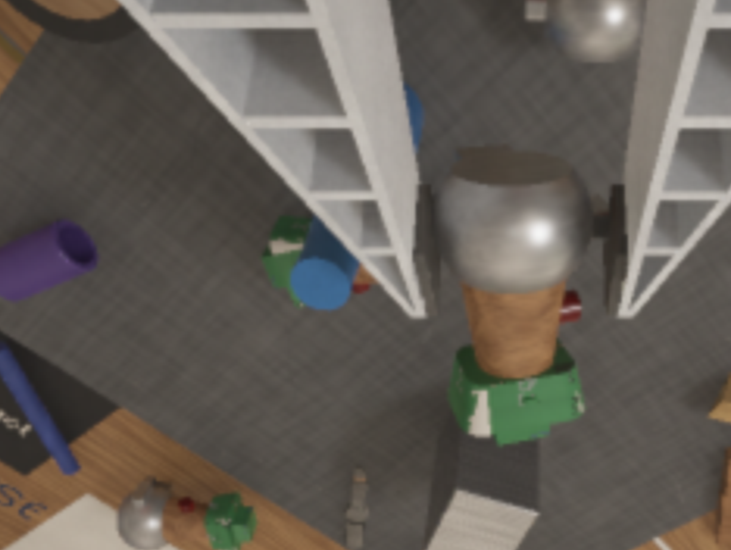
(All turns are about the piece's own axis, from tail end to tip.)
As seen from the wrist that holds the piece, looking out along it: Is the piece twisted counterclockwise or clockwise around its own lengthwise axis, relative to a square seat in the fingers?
counterclockwise

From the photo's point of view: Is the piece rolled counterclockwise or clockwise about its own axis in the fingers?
counterclockwise
